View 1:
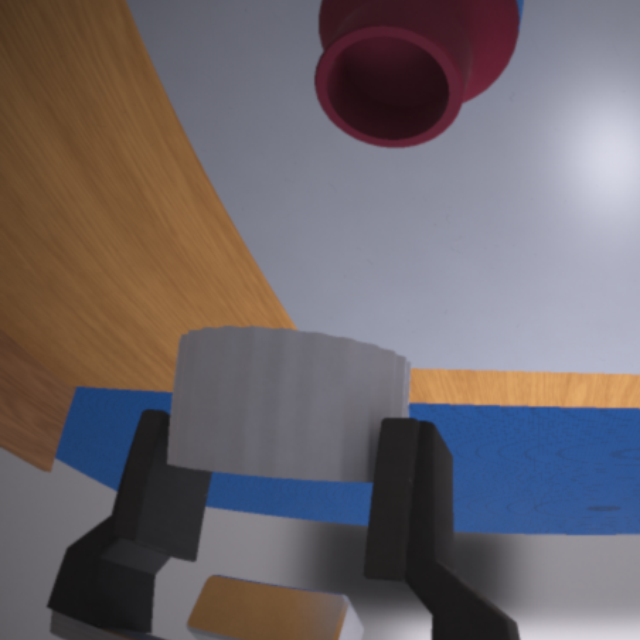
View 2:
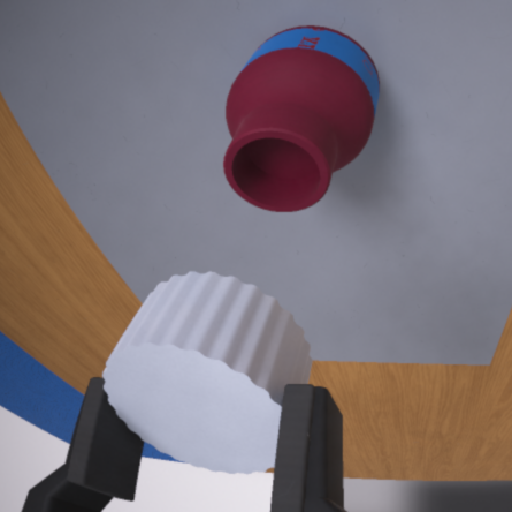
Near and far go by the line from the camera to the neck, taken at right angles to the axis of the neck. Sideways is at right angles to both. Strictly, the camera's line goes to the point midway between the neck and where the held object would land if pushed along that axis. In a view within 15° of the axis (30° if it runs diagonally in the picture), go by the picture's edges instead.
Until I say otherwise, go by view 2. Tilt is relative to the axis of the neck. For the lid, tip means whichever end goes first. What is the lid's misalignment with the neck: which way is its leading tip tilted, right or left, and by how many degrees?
Right, 8 degrees

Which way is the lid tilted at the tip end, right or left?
Right

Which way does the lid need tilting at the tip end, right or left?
Left

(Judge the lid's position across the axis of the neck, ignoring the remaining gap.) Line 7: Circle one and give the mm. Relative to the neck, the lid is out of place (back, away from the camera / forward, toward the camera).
Forward, toward the camera, 10.7 mm

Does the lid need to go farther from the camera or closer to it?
Farther from the camera, by 10.7 mm.

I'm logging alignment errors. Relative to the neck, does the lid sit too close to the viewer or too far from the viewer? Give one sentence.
It sits too close to the viewer.

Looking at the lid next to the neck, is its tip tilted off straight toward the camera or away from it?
Its tip is tilted off away from the camera.
